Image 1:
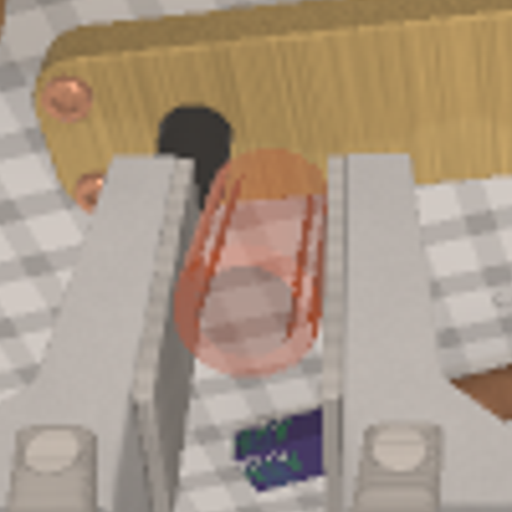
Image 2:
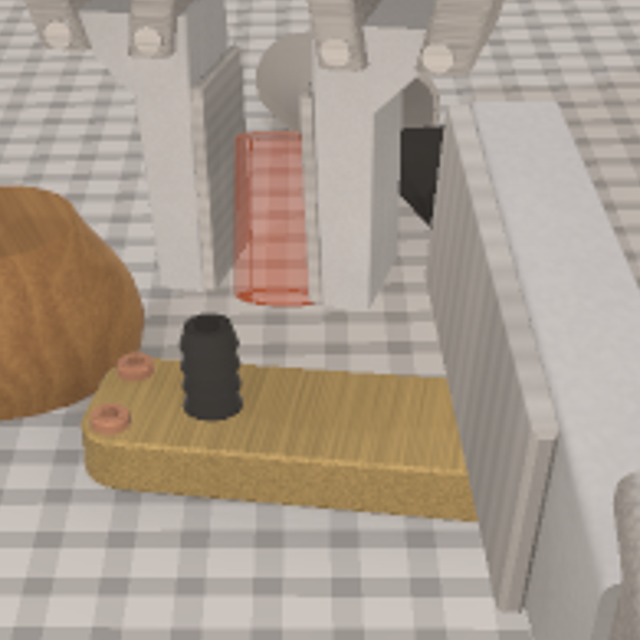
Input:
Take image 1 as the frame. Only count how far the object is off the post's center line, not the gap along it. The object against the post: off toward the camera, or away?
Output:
toward the camera
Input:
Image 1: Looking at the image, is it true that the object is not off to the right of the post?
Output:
No
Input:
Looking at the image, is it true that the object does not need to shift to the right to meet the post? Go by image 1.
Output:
Yes
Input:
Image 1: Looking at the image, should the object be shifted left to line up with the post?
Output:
Yes
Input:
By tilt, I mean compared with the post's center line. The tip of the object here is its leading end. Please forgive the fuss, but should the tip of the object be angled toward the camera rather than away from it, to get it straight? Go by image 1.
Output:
Yes
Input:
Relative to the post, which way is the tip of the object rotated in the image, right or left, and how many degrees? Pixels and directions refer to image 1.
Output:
Right, 4.4 degrees
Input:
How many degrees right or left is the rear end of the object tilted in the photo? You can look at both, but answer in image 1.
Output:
4.4° left.
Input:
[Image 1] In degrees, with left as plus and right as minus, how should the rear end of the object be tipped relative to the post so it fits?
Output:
-4.4°
